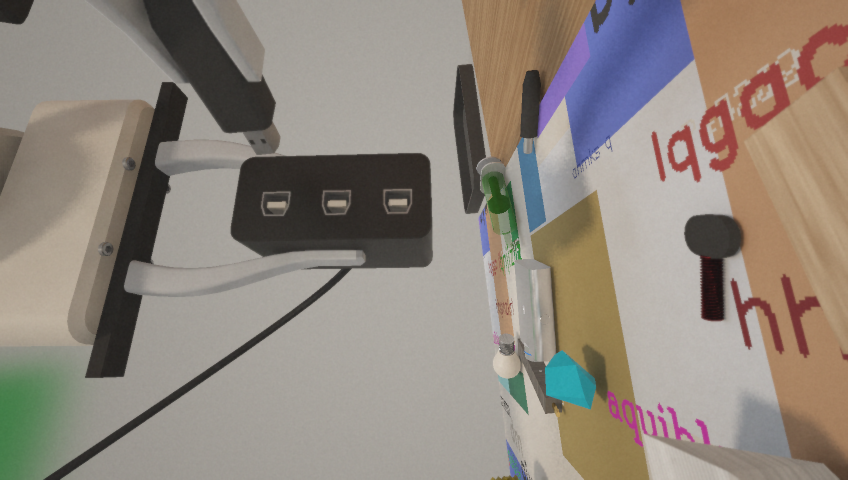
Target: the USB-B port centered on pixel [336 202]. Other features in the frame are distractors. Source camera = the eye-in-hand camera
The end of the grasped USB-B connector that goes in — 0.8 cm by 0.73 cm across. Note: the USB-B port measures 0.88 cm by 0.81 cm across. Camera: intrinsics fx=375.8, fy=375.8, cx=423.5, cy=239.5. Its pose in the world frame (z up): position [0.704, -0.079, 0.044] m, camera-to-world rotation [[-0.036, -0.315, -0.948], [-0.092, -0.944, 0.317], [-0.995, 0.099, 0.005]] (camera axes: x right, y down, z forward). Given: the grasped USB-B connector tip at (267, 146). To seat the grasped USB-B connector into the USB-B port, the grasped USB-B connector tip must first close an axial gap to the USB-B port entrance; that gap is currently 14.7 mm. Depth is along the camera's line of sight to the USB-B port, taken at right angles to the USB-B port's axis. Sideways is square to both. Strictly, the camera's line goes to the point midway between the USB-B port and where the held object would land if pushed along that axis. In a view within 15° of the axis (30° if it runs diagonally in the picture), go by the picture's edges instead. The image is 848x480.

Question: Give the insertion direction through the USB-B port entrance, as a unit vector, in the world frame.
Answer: [-1.00, 0.00, 0.00]
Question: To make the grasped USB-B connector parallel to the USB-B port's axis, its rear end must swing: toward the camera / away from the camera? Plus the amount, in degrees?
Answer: Toward, 11°
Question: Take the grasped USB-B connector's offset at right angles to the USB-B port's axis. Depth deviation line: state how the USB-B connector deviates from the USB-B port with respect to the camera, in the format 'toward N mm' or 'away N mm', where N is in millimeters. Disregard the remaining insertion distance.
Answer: away 22 mm
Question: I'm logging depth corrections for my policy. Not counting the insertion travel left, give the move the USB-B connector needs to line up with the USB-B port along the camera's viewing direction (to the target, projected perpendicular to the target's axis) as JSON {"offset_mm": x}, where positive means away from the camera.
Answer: {"offset_mm": -22}
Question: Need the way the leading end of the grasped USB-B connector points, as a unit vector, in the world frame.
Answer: [-0.98, -0.21, -0.01]
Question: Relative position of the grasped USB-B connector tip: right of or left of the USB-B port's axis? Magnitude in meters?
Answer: Left, 0.008 m
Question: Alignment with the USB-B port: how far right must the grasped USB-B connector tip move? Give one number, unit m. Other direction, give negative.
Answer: 0.008
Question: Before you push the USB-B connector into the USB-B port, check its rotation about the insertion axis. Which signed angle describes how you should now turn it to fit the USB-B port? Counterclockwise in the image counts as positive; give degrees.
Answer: -4°
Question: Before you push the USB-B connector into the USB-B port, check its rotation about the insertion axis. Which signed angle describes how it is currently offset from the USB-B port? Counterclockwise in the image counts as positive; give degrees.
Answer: +4°
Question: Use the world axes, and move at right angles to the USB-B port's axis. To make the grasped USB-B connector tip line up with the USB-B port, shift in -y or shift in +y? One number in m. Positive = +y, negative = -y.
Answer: -0.015
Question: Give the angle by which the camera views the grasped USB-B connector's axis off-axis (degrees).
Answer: 51°
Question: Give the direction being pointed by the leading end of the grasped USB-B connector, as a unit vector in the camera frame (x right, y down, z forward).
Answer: [0.06, 0.51, 0.86]
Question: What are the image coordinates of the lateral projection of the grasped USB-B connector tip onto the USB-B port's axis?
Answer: (324, 183)
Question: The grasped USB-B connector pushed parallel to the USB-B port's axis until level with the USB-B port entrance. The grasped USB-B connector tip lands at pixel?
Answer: (284, 169)
